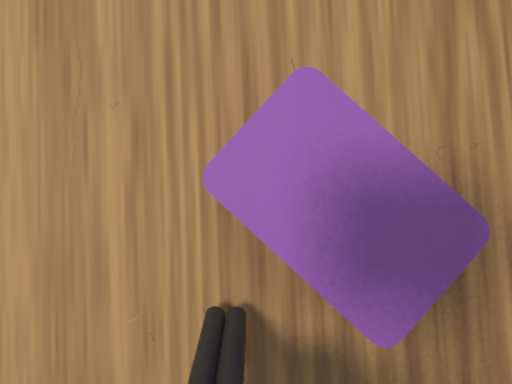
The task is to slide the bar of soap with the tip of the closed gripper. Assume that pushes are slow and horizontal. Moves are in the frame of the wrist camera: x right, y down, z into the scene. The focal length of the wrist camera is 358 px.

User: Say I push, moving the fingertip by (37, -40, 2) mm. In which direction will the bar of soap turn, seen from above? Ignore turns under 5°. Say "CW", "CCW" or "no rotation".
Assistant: no rotation

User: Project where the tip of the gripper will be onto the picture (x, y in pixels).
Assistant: (331, 207)
